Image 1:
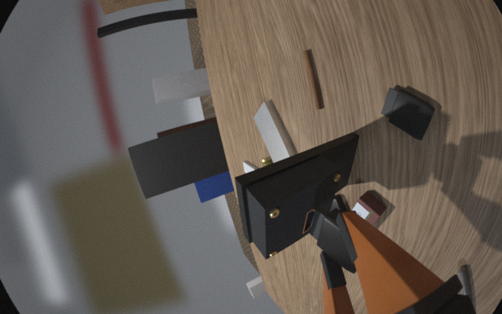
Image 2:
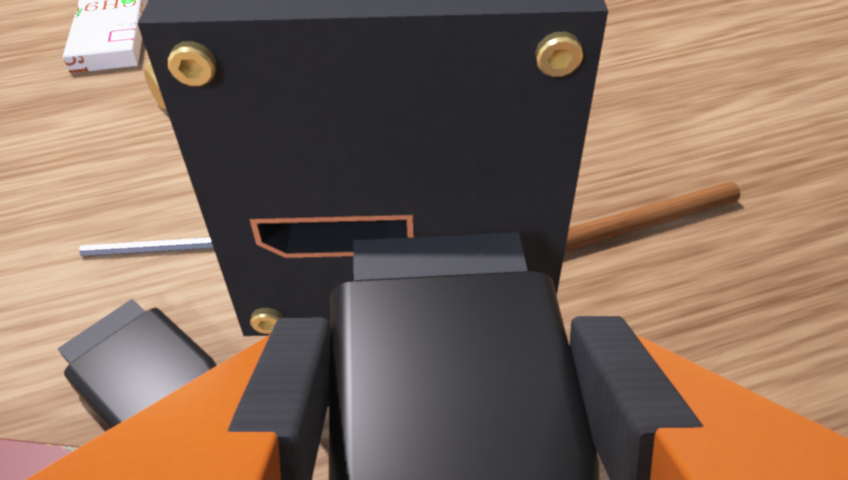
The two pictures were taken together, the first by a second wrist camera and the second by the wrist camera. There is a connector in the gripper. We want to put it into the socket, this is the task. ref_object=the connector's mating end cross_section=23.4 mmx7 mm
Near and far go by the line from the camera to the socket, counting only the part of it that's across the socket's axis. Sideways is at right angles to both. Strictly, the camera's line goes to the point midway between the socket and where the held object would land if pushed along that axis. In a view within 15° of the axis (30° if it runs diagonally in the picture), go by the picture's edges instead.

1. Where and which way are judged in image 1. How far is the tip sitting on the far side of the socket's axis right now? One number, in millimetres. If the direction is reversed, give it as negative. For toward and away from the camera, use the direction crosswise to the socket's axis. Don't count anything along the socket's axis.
-16.9

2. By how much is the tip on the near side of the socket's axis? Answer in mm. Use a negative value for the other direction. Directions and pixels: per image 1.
16.9

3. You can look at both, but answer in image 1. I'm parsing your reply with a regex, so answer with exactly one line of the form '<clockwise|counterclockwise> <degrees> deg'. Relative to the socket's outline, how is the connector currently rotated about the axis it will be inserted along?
clockwise 2 deg

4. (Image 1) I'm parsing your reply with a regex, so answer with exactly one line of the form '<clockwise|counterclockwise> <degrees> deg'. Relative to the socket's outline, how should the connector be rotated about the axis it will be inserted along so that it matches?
counterclockwise 2 deg

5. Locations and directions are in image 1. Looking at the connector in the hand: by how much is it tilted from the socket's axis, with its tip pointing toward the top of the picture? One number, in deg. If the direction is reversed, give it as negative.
-3

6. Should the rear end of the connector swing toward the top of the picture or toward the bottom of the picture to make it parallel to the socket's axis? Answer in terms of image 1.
down

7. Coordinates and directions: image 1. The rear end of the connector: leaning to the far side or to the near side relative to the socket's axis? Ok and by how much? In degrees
2° to the near side

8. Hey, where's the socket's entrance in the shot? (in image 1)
(309, 221)

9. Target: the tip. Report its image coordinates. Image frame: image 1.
(315, 219)

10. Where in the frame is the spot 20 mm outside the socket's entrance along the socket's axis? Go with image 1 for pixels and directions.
(327, 238)

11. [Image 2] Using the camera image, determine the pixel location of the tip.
(435, 251)

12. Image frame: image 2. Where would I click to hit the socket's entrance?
(334, 237)

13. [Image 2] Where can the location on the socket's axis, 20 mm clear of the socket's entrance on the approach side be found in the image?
(324, 339)

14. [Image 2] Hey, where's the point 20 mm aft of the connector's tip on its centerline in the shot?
(449, 369)

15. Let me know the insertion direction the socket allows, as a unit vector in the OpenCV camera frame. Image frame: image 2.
[-0.02, -0.72, 0.69]

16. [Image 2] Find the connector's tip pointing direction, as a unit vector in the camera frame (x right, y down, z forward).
[-0.08, -0.73, 0.68]

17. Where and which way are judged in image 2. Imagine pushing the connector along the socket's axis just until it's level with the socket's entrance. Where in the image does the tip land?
(433, 205)

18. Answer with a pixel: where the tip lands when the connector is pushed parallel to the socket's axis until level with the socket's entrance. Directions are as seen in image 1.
(305, 210)
